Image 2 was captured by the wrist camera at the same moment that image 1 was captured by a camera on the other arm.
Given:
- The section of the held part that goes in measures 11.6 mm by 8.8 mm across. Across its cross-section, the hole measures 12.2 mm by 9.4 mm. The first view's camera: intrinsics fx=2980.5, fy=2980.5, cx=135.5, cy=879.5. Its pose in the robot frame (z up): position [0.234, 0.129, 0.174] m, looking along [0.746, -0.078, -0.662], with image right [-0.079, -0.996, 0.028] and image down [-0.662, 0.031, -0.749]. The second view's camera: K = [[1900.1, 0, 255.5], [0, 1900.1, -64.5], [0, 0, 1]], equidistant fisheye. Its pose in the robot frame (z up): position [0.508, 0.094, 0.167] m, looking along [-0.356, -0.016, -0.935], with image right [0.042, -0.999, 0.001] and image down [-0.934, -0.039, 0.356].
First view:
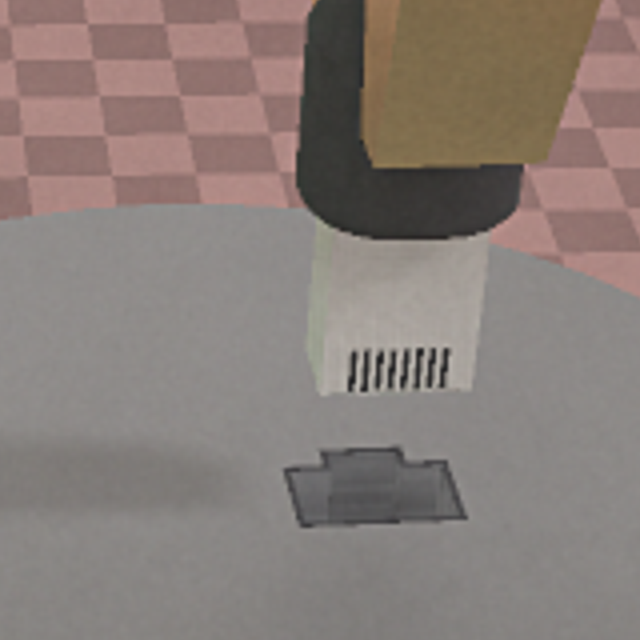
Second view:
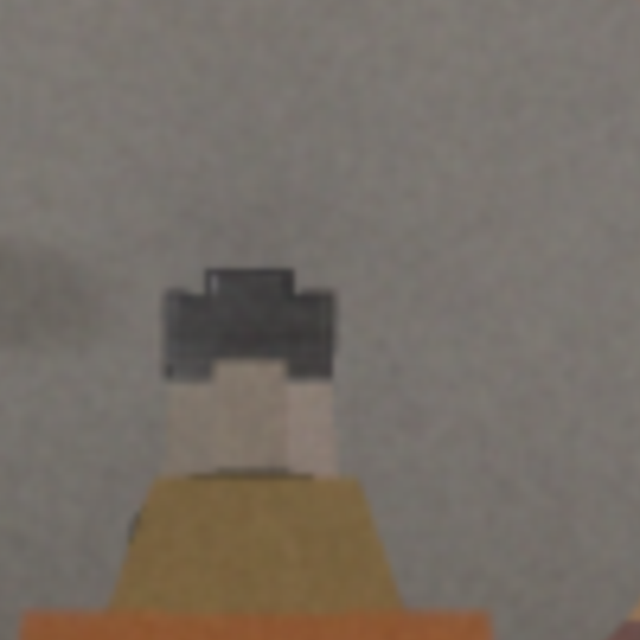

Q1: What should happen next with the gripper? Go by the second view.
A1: It's lined up and straight, so push it straight in.
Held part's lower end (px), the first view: (387, 371)
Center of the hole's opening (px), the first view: (374, 493)
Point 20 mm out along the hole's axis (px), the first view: (396, 268)
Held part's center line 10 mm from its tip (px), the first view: (399, 255)
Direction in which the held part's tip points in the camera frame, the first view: [-0.03, 0.75, 0.66]
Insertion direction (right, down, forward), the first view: [-0.03, 0.75, 0.66]
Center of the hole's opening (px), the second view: (249, 338)
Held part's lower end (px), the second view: (250, 420)
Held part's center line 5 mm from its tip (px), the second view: (250, 461)
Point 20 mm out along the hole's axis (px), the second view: (248, 494)
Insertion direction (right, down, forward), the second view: [0.00, -0.36, 0.93]
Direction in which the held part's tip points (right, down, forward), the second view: [-0.01, -0.36, 0.93]
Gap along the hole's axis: 11.1 mm
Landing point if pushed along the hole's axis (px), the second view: (250, 338)
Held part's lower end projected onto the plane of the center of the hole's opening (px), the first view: (375, 493)
